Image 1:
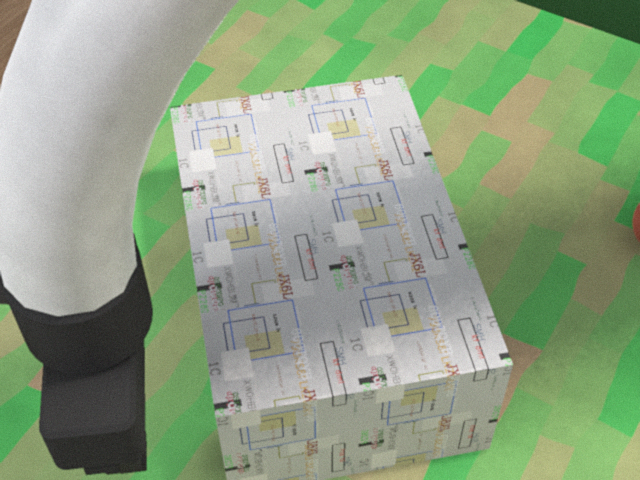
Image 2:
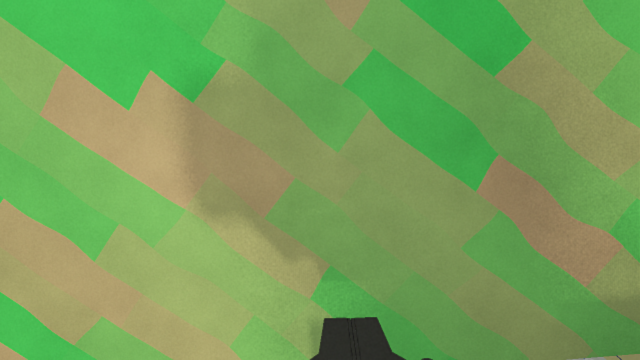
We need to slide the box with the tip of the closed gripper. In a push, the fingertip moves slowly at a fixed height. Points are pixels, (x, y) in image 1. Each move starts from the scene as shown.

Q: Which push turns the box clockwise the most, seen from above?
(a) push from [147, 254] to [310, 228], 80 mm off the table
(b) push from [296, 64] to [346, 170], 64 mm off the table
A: (b)

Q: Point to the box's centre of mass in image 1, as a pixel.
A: [322, 269]

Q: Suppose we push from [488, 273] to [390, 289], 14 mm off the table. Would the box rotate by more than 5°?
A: No

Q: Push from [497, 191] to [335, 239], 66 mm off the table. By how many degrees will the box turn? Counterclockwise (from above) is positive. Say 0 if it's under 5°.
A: 0

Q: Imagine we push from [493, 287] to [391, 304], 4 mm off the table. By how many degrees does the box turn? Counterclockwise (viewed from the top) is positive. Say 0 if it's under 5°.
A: 0

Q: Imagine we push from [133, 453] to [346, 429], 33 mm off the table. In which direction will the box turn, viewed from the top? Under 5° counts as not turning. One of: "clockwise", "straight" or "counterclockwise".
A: counterclockwise

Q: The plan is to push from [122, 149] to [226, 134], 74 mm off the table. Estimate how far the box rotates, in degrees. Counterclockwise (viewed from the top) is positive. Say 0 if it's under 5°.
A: -13

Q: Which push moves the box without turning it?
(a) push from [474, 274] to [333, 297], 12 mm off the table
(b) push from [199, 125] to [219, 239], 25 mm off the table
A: (a)
